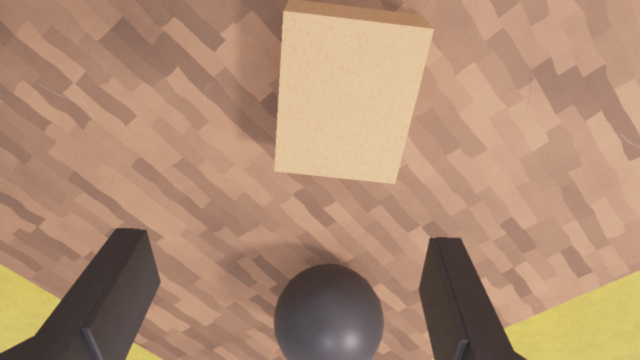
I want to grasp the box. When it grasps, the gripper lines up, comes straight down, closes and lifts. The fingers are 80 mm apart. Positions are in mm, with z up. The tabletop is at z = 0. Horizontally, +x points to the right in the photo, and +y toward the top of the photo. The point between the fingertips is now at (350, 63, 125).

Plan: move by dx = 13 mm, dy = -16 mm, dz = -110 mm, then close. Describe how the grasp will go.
It's held firmly, and lifts cleanly.
